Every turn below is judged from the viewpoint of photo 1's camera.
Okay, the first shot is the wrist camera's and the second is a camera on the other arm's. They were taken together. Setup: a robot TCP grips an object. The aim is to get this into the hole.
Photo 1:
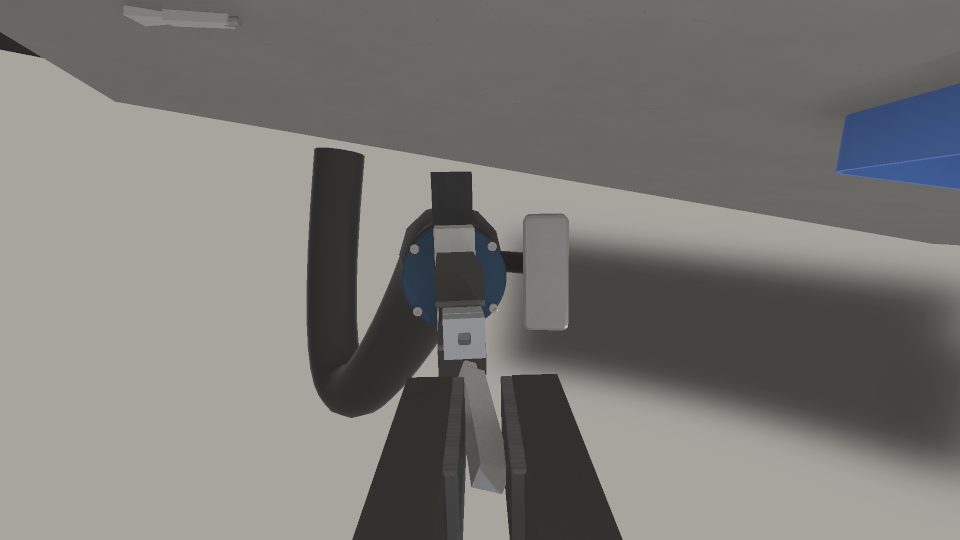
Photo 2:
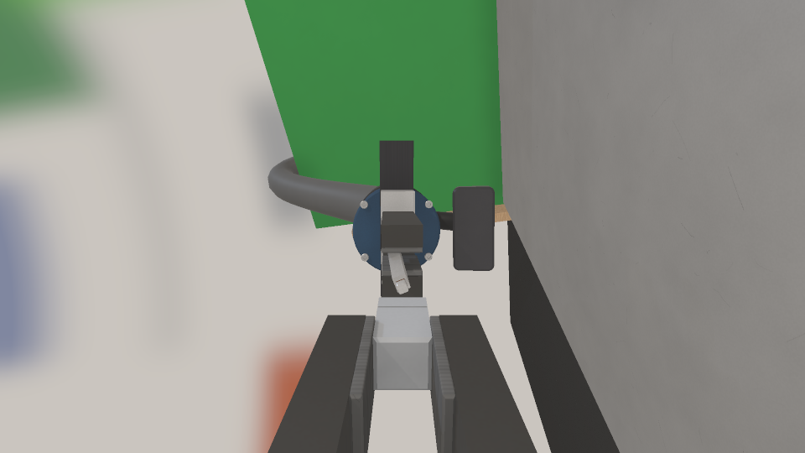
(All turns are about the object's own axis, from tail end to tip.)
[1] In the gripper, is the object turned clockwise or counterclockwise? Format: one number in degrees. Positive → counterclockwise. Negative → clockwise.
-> -21.1
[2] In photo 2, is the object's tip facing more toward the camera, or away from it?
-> Toward
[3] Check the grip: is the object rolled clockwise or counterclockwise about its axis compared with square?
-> Clockwise
